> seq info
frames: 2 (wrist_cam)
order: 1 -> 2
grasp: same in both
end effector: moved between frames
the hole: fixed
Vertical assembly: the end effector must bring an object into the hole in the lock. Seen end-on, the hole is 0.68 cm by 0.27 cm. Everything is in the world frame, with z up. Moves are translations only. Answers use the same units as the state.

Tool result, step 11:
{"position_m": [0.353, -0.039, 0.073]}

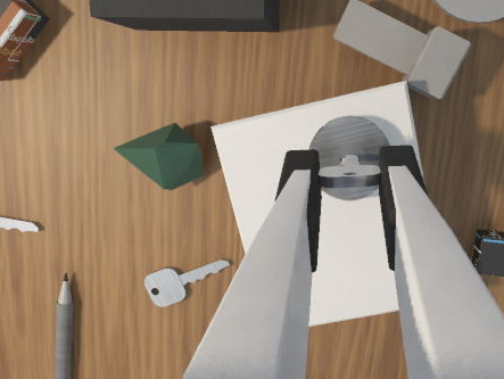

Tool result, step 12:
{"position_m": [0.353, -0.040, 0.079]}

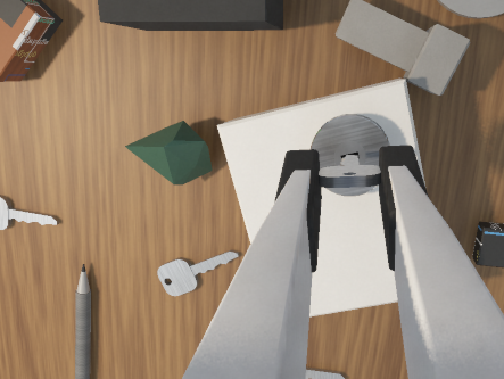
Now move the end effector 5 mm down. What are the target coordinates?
[0.353, -0.040, 0.074]
